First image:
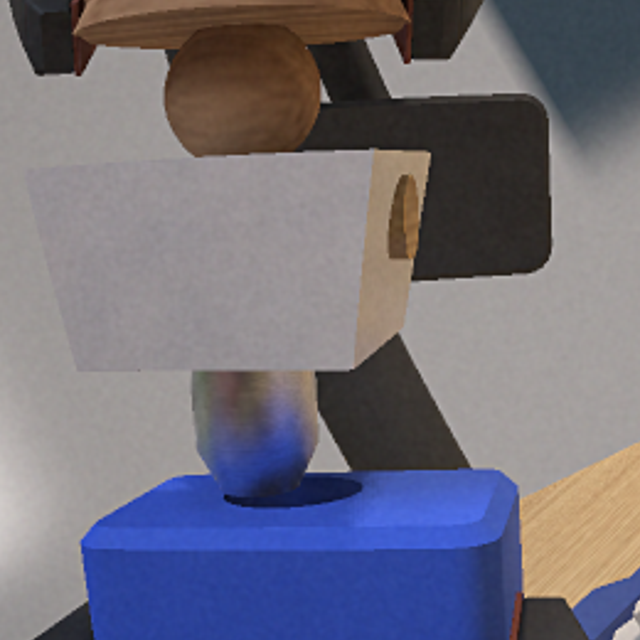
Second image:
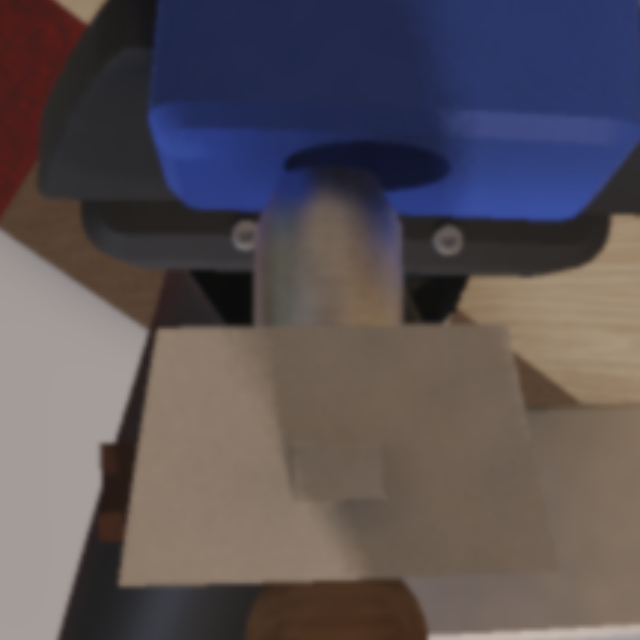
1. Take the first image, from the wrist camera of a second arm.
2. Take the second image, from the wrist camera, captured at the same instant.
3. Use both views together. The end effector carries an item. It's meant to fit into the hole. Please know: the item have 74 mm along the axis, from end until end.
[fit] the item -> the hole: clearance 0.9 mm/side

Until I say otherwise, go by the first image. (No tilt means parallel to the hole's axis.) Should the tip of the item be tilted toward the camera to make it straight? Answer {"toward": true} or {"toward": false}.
{"toward": true}
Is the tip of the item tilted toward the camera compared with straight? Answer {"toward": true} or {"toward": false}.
{"toward": false}
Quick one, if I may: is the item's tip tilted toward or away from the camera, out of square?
Away
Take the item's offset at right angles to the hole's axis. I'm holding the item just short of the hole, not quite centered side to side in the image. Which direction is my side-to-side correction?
Rightward.
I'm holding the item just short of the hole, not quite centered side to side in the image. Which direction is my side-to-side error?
Leftward.
